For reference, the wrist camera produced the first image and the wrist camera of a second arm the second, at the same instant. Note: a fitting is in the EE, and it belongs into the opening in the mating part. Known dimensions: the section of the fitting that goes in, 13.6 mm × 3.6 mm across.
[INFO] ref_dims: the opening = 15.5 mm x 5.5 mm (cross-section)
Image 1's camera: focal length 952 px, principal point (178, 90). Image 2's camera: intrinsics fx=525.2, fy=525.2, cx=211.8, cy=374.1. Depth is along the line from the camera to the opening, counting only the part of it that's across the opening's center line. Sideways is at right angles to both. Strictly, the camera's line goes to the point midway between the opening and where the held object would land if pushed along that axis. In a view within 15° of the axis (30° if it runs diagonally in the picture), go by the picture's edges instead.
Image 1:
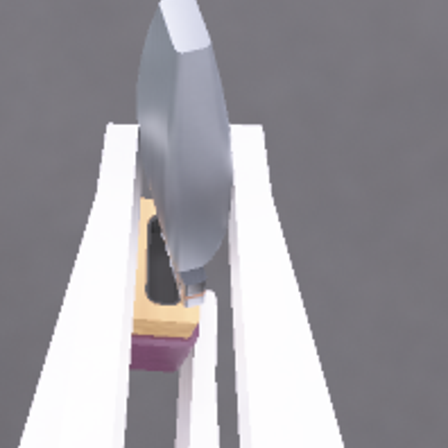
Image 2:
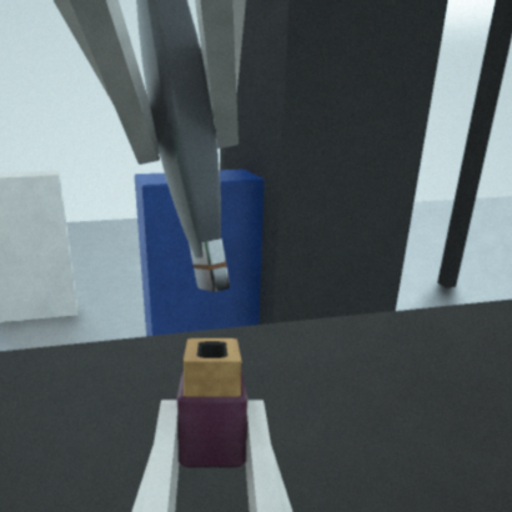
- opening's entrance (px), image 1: (165, 258)
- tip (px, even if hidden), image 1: (182, 267)
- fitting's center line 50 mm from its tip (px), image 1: (184, 92)
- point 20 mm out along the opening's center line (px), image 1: (188, 208)
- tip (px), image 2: (213, 288)
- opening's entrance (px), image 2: (212, 349)
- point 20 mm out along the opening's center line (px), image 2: (212, 260)
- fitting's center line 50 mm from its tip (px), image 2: (162, 16)
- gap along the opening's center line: 14.8 mm
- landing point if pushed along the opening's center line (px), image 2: (213, 357)
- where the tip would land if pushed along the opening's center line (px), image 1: (166, 300)
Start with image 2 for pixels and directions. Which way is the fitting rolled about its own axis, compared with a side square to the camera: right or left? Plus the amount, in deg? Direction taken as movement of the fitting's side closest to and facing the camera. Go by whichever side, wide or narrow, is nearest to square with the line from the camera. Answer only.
right, 15 degrees
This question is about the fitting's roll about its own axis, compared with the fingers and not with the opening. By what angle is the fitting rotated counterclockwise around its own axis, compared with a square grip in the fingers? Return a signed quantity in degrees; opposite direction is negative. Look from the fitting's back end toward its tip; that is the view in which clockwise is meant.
+16
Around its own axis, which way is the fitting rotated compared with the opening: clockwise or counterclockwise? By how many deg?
counterclockwise, 16 degrees
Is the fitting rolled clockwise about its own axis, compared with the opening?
no
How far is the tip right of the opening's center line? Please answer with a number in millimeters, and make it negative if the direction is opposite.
+0.3
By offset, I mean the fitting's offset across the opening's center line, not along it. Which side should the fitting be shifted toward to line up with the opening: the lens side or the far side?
the far side
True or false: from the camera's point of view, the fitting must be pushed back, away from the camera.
True
